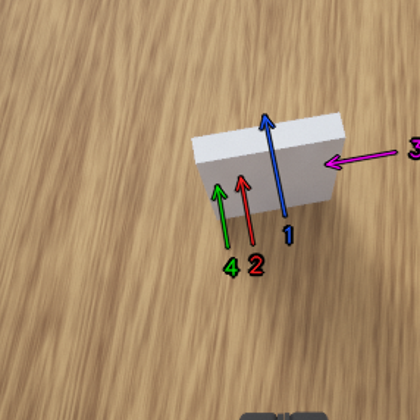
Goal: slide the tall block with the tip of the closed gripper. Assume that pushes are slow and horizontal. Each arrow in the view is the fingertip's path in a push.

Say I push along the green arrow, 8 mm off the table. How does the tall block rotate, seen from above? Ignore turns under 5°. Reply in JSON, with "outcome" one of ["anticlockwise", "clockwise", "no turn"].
{"outcome": "clockwise"}
